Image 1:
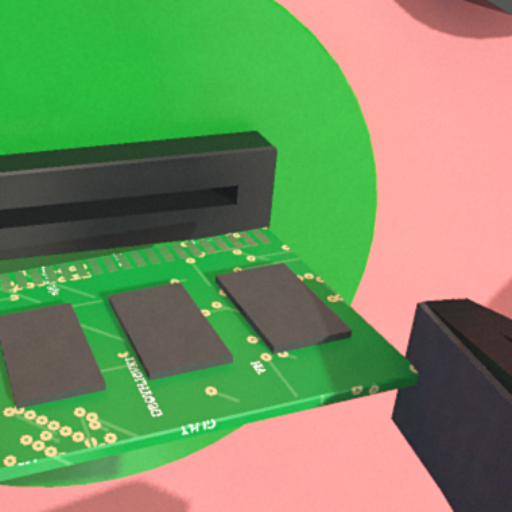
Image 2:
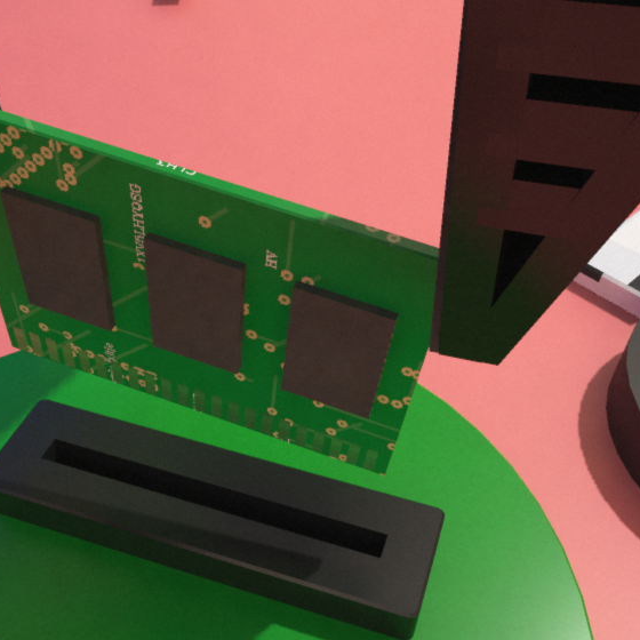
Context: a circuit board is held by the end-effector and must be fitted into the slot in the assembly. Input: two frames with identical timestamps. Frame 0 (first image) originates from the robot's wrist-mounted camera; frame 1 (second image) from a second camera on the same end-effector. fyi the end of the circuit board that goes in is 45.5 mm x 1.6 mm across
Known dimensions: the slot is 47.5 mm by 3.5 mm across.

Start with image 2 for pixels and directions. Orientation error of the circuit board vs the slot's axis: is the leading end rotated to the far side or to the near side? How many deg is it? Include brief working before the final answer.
Leading end at [196, 405]
30 mm back along its center line: [191, 178]
If it were straight, that would be at [151, 168]
The difference has a component of 12.8 px to the near side
At about 6.73 px/mm, that's 12.8 / 6.73 = 1.9 mm
Its rear end leans asin(1.9 / 30) = 4° that way, so its leading end points to the far side
Answer: Far side, 4°
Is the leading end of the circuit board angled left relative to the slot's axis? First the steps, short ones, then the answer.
Leading end at [196, 405]
30 mm back along its center line: [191, 178]
If it were straight, that would be at [151, 168]
The difference has a component of 36.8 px right
At about 12.32 px/mm, that's 36.8 / 12.32 = 3.0 mm
Its rear end leans asin(3.0 / 30) = 6° that way, so its leading end points left
Answer: Yes
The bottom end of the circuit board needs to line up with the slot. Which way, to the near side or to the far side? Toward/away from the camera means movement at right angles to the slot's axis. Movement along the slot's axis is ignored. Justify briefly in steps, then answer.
Image 2: leading end at [196, 405], slot at [208, 495]
Image 1: leading end at [113, 258], slot at [93, 209]
Let g be the gap along the axis, d the offset away from image 2's camera, and s the offset to the right in image 2
s ≈ 0.7 mm
In image 2 it looks 10.2 mm out along the axis: 0.57 g + 0.82 d - 0.01 s = 10.2
In image 1 it looks 7.2 mm out along the axis: 0.51 g - 0.82 d - 0.26 s = 7.2
Solving: g = 16.3 mm, d = 1.1 mm
Answer: Near side
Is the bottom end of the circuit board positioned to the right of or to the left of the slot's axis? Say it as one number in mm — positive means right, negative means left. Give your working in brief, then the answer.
Leading end at [196, 405], slot at [208, 495]
Gap along the axis ≈ 16.3 mm
Pushed straight in, it lands at [212, 486]
Its miss has a component of 5.2 px right
Scale that way ≈ 7.78 px/mm
Offset = 5.2 / 7.78 = 0.7 mm
Answer: 0.7
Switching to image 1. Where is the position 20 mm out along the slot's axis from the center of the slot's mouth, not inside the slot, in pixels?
[119, 282]
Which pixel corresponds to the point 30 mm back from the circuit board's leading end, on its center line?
[211, 424]
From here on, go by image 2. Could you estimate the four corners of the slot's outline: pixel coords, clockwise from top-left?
[54, 438], [388, 534], [380, 558], [40, 458]
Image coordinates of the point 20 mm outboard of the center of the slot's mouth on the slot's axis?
[187, 392]
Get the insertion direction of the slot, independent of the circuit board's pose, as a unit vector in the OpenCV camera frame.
[-0.02, 0.64, 0.77]
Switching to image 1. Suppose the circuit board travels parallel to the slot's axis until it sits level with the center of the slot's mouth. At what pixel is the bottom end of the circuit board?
[92, 202]
